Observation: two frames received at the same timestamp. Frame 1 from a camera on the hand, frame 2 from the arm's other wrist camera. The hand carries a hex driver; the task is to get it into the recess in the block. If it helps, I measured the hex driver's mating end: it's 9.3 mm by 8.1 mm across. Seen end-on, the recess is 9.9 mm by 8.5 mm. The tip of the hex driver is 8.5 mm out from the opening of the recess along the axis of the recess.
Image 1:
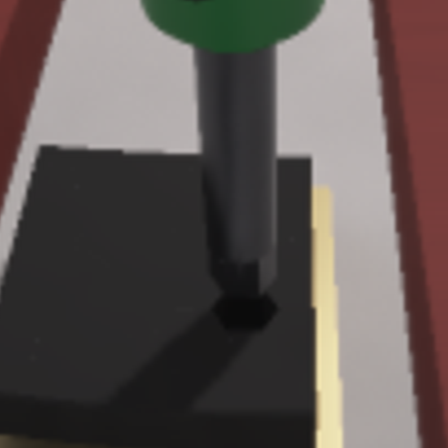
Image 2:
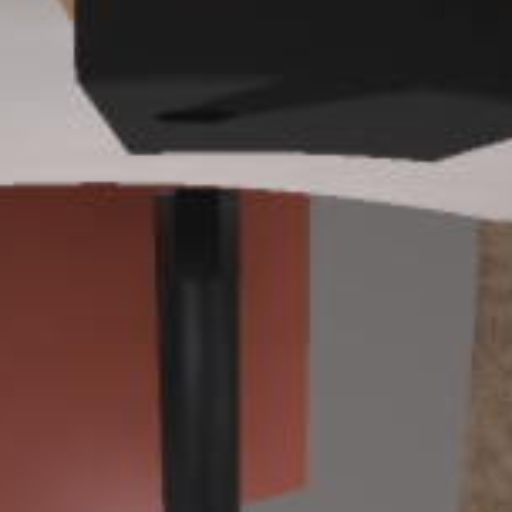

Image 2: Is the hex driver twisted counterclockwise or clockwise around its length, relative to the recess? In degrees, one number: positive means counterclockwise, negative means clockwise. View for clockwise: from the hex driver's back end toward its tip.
0
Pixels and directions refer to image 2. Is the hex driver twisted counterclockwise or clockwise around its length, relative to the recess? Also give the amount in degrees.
0°
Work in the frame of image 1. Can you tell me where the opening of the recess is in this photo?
[245, 308]
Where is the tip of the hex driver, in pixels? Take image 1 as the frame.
[243, 277]
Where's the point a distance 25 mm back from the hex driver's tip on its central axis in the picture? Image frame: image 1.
[238, 165]
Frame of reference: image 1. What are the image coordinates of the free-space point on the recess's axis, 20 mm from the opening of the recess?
[241, 229]
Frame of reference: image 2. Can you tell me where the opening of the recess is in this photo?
[195, 116]
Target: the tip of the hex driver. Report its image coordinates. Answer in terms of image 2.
[196, 190]
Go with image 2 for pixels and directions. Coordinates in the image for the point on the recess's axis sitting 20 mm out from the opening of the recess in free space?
[197, 292]
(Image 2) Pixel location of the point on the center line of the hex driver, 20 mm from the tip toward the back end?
[199, 366]
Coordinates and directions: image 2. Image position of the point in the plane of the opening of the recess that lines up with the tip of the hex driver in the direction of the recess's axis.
[195, 116]
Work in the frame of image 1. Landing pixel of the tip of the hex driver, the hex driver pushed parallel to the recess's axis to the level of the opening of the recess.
[244, 308]
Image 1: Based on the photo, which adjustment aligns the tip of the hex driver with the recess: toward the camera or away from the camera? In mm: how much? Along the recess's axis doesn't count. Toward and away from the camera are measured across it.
0.0 mm
